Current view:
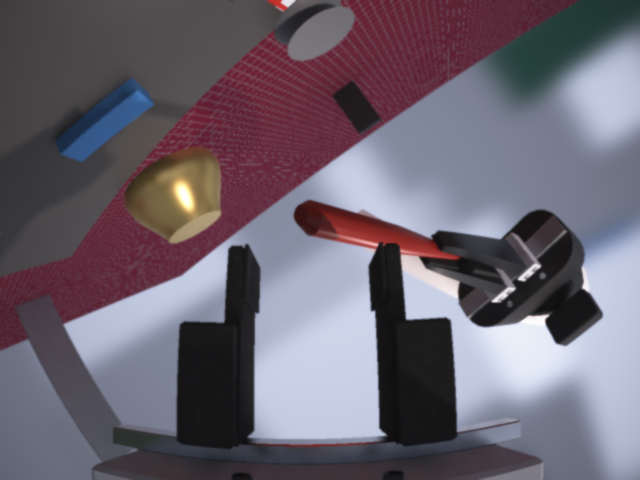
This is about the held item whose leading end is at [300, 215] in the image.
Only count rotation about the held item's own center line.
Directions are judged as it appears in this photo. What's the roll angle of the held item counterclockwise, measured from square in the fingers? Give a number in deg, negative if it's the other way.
12
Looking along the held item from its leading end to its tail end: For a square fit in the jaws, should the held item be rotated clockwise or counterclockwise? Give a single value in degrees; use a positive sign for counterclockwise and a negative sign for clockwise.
-12
